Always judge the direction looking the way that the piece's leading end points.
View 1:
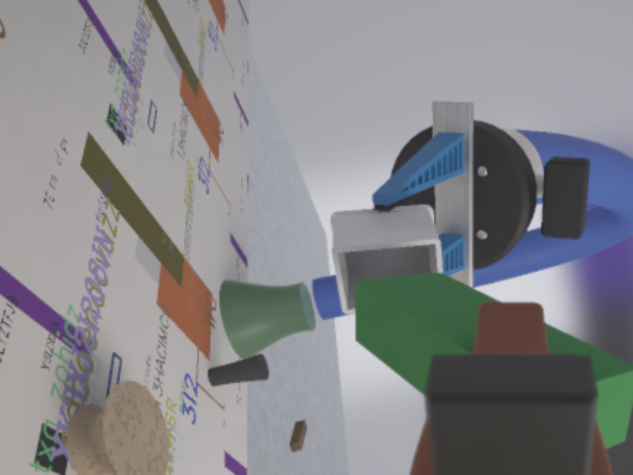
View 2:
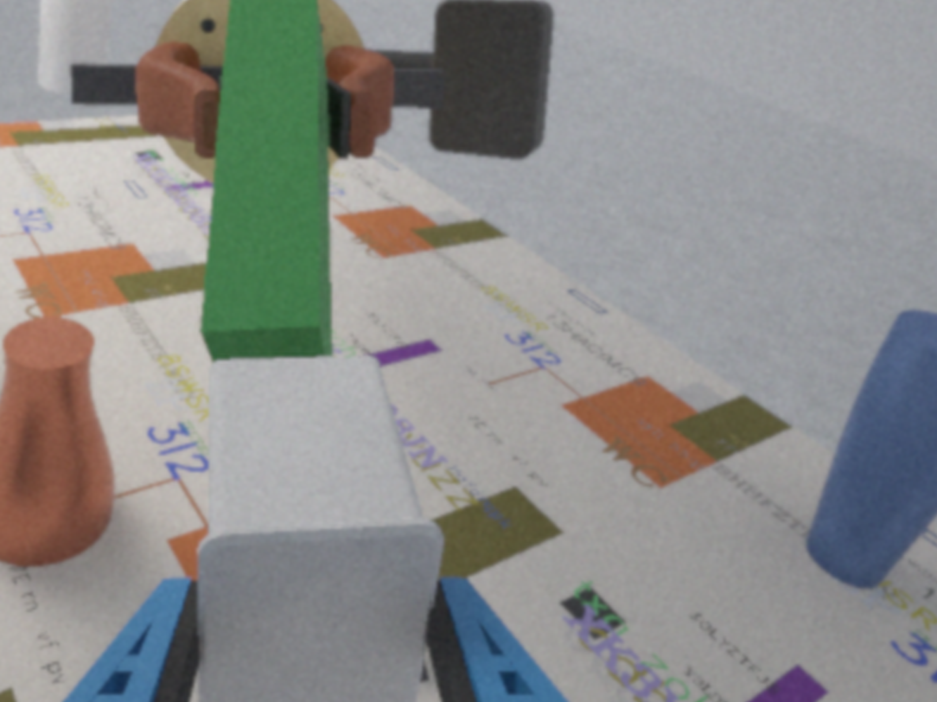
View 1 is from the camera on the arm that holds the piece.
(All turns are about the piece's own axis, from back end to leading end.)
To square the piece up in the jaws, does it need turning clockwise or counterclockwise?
counterclockwise
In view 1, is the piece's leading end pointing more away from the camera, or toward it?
away
